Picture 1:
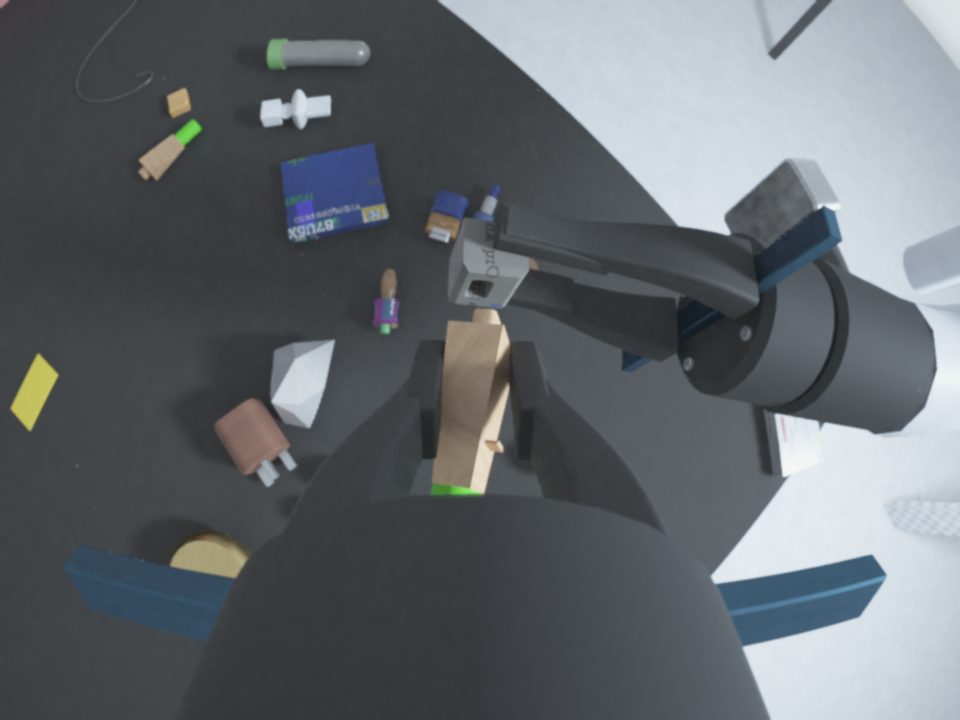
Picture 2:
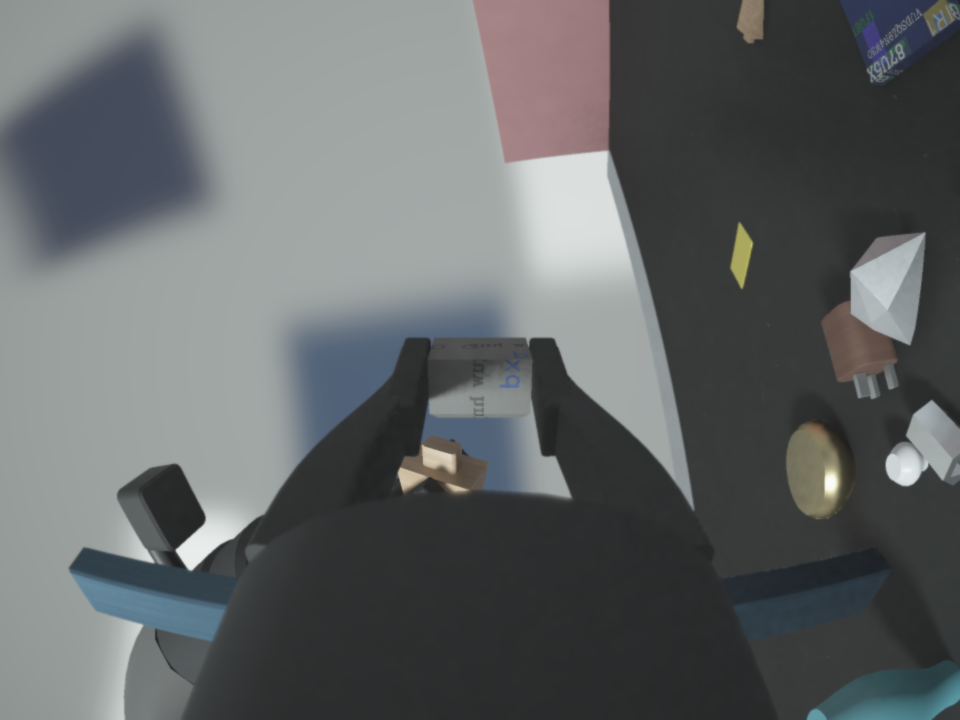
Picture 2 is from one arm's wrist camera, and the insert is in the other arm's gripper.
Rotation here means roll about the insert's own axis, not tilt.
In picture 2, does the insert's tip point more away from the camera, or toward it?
toward

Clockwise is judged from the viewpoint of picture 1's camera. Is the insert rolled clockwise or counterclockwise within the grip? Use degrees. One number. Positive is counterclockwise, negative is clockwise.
11

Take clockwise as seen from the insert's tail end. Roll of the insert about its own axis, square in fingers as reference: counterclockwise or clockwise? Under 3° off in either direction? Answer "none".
counterclockwise

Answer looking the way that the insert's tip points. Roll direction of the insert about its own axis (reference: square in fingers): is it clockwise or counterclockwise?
counterclockwise
